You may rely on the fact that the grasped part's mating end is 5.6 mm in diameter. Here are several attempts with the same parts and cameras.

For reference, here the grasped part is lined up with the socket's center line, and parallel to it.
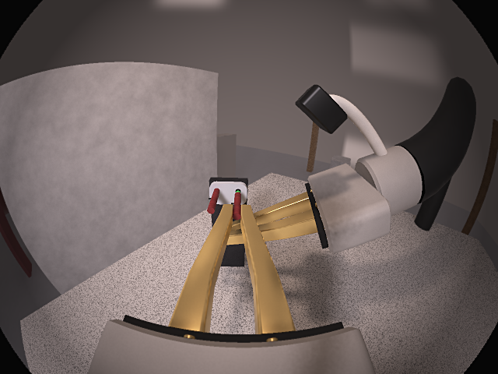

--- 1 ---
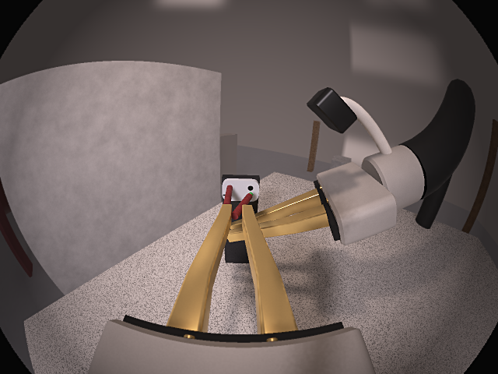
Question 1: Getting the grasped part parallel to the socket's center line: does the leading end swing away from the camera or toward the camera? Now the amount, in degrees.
Toward, 3 degrees
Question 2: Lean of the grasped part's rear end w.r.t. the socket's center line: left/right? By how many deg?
Left, 19 degrees
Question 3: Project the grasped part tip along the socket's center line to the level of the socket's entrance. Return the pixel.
(250, 189)

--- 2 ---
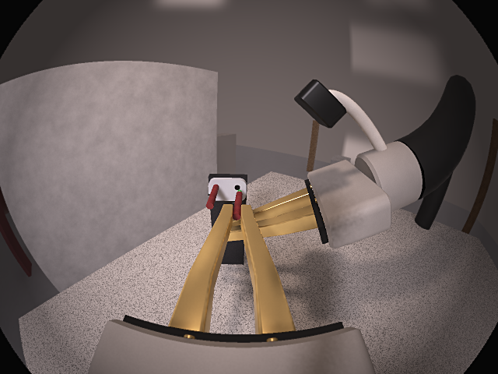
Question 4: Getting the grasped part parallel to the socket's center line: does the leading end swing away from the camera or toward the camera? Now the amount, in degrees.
Away, 2 degrees
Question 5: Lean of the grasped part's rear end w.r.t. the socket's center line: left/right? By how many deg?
Left, 2 degrees
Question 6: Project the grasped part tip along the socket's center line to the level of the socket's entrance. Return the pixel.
(239, 190)

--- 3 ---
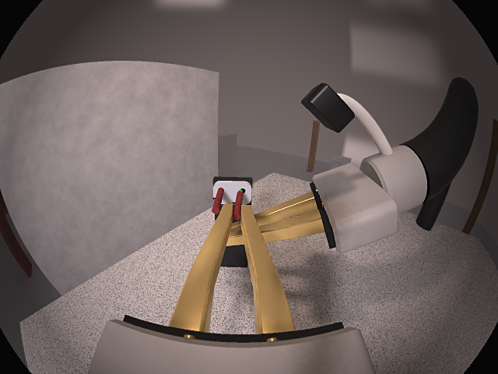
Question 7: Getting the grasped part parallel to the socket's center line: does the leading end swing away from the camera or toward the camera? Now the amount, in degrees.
Away, 2 degrees
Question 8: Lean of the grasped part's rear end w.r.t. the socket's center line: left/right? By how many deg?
Left, 4 degrees
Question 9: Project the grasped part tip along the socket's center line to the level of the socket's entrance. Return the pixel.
(240, 191)

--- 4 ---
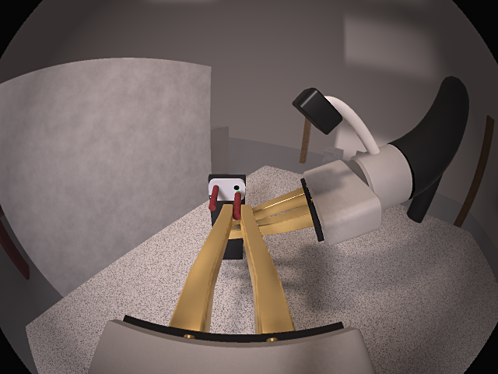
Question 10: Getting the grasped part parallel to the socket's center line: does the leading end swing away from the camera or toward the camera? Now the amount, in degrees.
Toward, 3 degrees
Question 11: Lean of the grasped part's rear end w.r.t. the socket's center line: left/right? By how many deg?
Left, 2 degrees
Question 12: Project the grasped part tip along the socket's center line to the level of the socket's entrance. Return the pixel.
(237, 187)

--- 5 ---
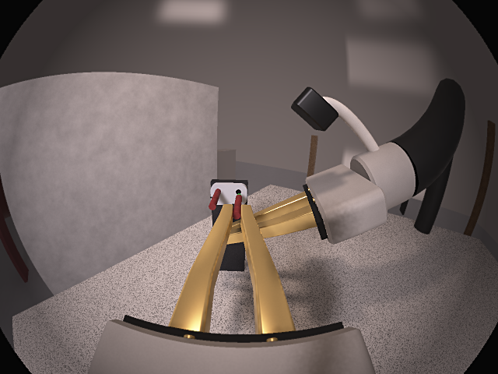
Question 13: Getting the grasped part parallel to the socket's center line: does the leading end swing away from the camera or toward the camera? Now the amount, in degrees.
0 degrees
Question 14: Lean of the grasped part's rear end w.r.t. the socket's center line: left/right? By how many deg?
Left, 2 degrees
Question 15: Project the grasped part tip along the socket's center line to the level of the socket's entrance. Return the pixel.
(239, 192)

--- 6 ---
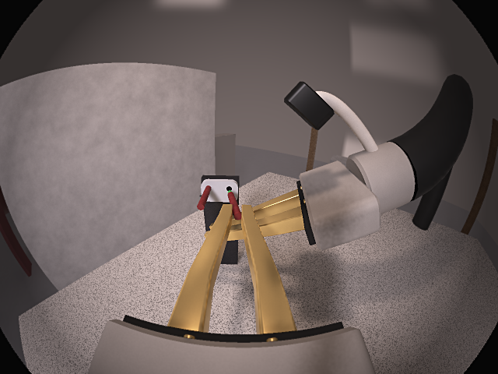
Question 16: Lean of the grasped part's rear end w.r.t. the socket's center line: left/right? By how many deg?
Right, 12 degrees
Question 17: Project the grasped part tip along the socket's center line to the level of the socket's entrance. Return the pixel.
(230, 189)

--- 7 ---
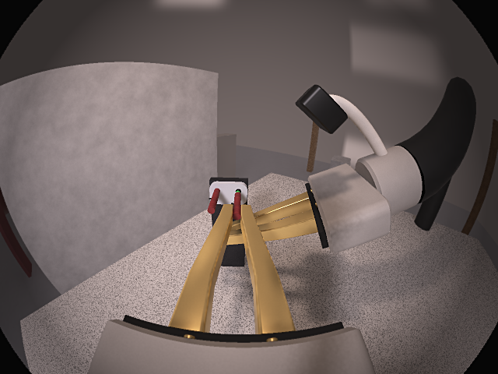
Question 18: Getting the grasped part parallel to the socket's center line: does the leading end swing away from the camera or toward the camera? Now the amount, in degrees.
0 degrees
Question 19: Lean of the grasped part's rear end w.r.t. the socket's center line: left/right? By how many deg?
0 degrees
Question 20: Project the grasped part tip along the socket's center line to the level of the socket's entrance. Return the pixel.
(238, 191)
